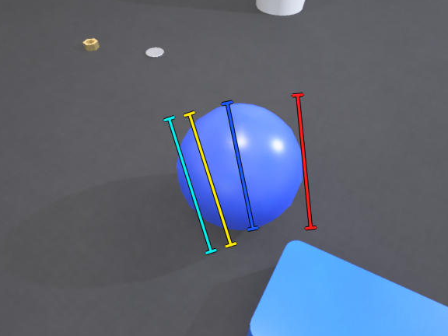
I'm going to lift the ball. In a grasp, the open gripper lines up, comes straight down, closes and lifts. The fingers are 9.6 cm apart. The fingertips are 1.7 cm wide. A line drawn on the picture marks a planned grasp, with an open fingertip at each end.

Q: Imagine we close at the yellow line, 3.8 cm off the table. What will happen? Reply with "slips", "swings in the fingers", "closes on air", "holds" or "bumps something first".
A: holds
